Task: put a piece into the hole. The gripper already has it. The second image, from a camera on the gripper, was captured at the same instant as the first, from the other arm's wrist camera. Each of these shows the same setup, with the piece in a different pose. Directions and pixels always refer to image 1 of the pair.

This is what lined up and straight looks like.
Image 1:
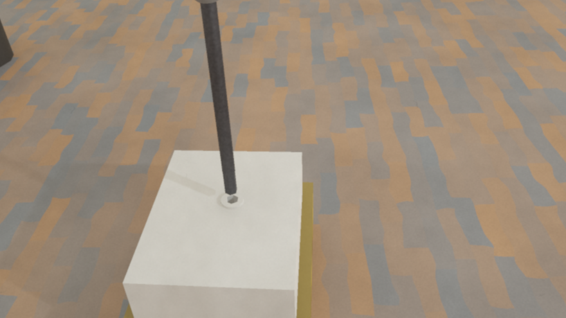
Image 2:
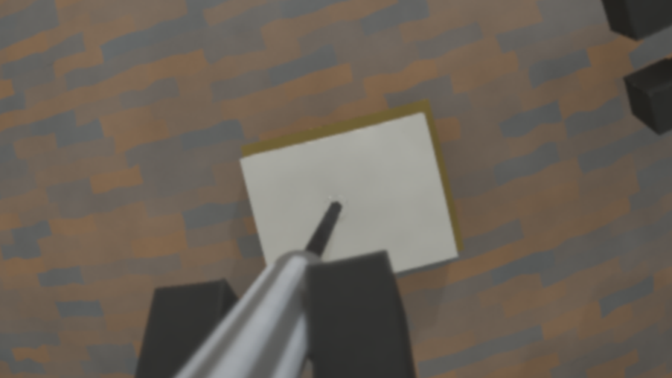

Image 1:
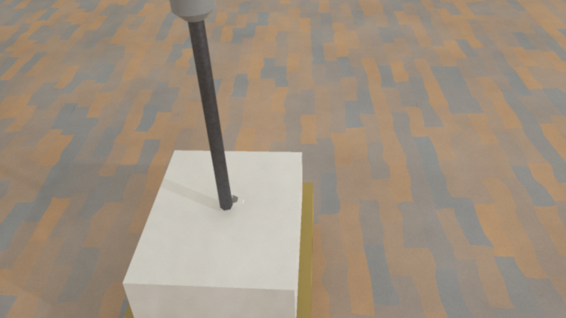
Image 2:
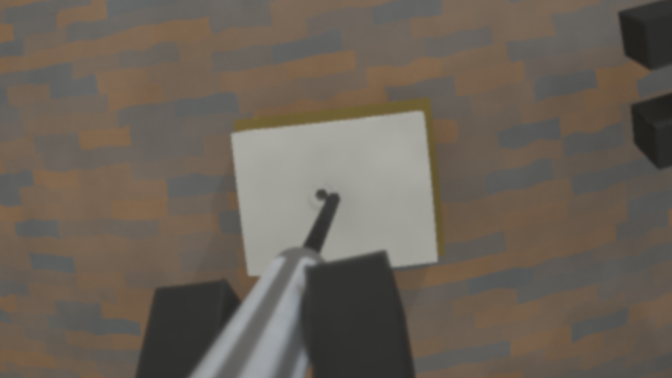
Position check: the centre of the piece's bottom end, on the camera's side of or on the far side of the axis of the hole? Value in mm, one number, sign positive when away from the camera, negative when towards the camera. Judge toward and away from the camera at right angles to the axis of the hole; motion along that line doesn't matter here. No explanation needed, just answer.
-3.9
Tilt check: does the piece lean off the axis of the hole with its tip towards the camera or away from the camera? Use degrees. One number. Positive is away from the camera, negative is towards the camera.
-0.4
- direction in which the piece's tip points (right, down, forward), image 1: [0.07, 0.82, 0.57]

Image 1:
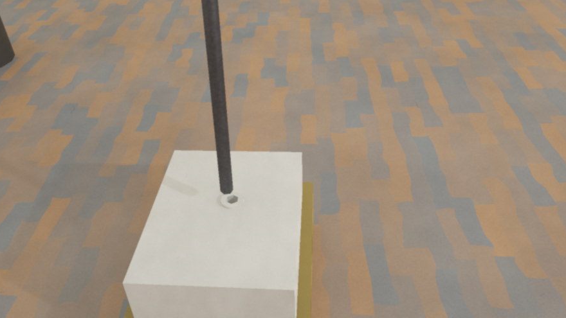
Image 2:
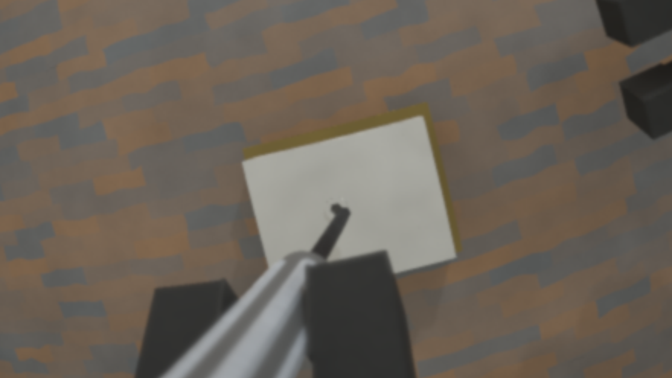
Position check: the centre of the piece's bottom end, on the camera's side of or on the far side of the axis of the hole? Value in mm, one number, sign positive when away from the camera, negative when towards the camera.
-3.2
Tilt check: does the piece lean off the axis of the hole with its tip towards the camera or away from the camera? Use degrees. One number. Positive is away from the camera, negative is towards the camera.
-1.4
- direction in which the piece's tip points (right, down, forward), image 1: [0.02, 0.83, 0.56]

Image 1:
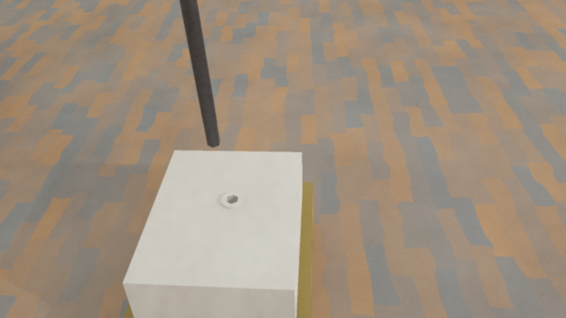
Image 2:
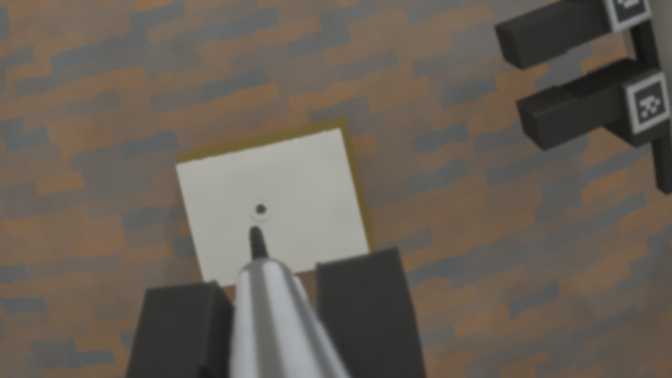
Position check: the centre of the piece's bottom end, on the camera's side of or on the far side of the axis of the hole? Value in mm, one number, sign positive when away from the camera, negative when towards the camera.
1.1
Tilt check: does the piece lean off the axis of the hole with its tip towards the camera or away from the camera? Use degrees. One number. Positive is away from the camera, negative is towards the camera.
8.6
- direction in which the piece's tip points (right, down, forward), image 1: [0.05, 0.72, 0.69]

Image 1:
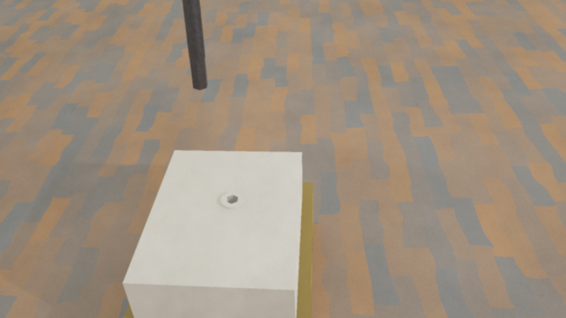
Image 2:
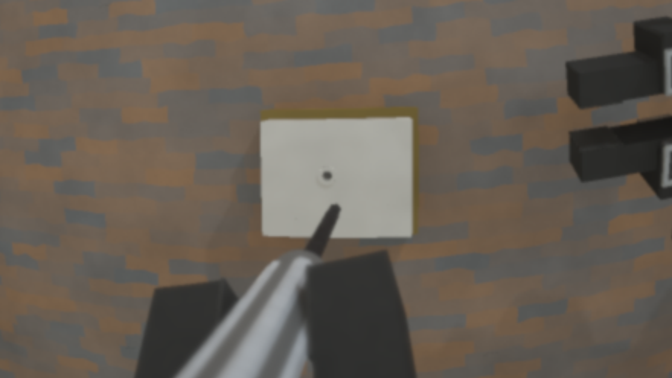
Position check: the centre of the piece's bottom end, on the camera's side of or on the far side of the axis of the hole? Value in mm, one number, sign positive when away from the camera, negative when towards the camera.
-6.6
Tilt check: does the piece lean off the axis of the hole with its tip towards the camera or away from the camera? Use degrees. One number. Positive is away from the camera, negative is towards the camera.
-0.5
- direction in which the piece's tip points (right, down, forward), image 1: [0.02, 0.82, 0.57]

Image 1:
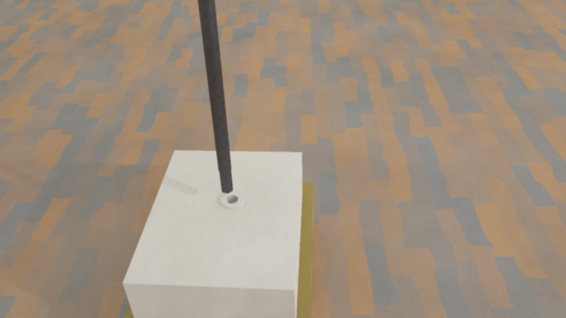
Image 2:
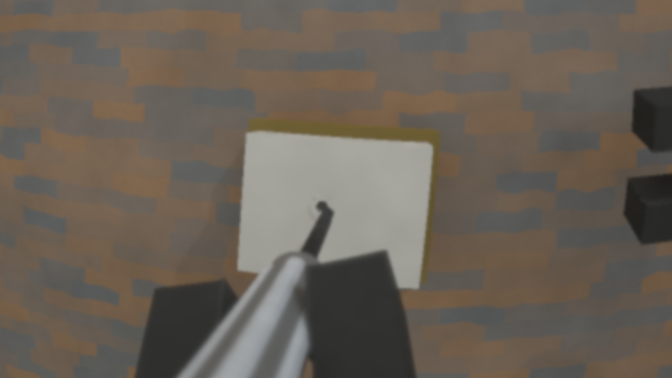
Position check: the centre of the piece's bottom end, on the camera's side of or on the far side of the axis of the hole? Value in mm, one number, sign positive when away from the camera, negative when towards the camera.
-2.8
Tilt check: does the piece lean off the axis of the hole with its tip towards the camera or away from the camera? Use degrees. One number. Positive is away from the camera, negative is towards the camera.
1.5
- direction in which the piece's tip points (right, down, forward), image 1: [0.03, 0.80, 0.60]
